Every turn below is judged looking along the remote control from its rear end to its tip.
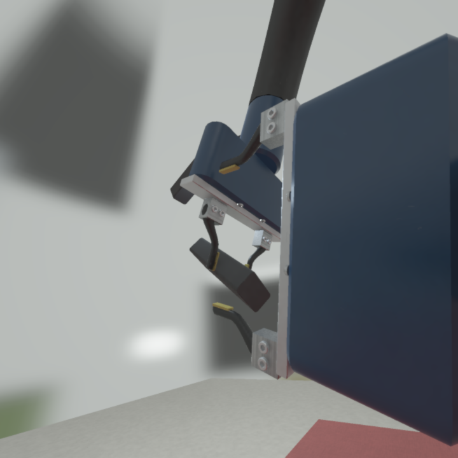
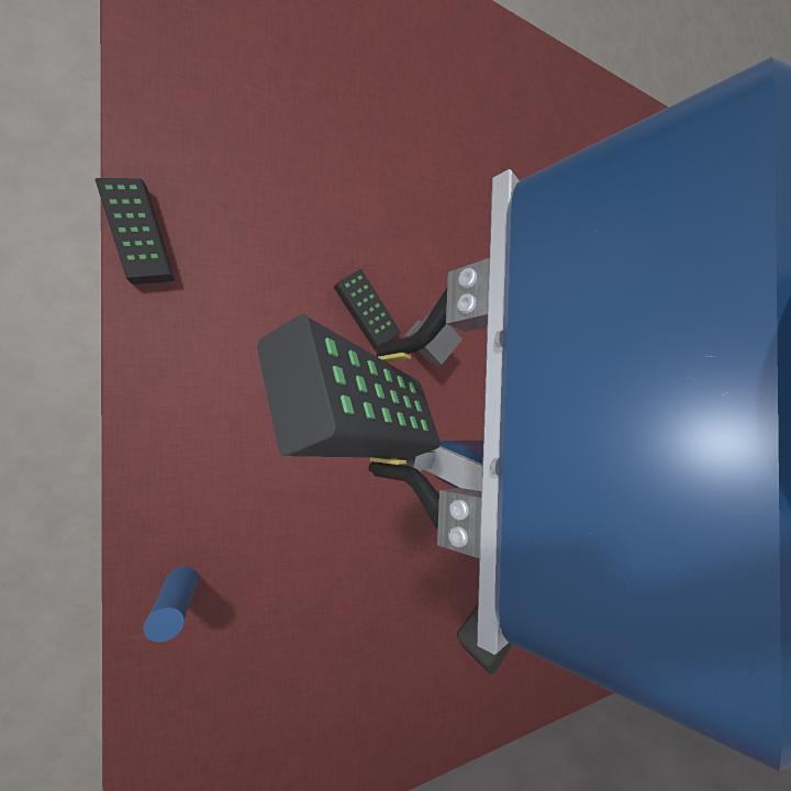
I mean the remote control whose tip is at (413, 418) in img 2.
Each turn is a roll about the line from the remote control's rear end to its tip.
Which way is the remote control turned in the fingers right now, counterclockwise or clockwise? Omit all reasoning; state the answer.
counterclockwise

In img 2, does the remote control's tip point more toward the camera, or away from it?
away

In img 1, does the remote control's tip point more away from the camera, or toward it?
toward

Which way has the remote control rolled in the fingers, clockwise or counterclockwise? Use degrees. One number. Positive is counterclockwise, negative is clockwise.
+22.7
